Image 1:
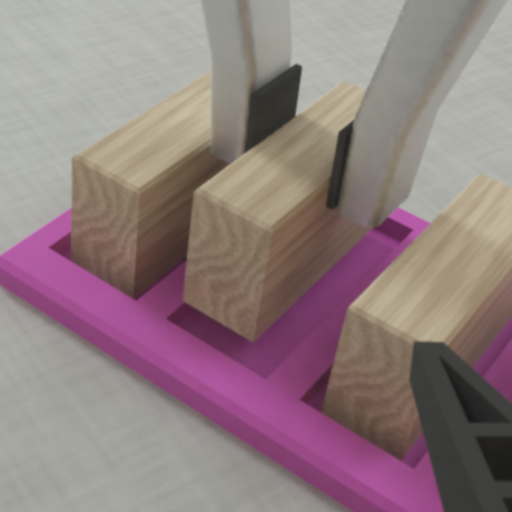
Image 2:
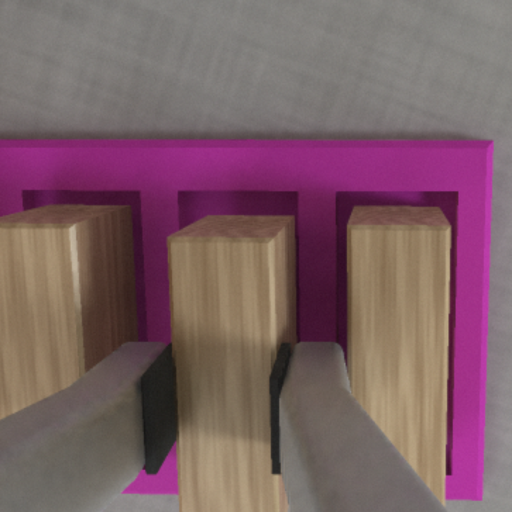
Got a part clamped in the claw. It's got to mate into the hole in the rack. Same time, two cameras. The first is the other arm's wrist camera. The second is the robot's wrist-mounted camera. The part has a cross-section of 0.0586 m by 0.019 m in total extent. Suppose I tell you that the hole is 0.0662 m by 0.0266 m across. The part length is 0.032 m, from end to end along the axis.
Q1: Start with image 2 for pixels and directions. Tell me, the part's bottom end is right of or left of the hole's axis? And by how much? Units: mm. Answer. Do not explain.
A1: right, 3 mm
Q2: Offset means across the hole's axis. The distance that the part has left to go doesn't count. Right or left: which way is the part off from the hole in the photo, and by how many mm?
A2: Right, 3 mm
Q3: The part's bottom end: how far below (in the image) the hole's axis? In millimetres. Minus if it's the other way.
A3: 1
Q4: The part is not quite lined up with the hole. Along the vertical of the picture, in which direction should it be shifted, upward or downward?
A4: Upward
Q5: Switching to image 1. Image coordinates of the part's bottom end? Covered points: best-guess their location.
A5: (290, 257)
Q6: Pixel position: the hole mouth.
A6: (297, 271)
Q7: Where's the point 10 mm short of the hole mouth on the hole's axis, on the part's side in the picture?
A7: (304, 238)
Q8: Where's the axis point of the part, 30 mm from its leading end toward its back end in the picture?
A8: (310, 153)
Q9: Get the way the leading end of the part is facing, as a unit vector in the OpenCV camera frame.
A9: [-0.09, 0.75, 0.65]
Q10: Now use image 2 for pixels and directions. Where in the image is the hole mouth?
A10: (241, 336)
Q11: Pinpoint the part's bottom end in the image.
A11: (255, 343)
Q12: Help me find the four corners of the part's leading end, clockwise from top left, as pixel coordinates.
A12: (212, 218), (291, 219), (295, 462), (220, 461)
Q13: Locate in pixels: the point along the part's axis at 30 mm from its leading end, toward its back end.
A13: (226, 392)
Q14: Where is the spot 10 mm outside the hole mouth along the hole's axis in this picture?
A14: (232, 349)
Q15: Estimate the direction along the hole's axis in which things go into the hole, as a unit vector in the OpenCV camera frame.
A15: [0.04, -0.17, 0.99]
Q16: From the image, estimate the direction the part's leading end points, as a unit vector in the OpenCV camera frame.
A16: [0.04, -0.17, 0.99]
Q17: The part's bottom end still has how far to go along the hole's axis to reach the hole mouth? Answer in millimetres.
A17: 1 mm
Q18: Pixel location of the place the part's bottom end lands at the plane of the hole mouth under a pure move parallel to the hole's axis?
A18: (256, 342)
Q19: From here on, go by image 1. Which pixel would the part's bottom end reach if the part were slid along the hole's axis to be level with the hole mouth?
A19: (289, 262)
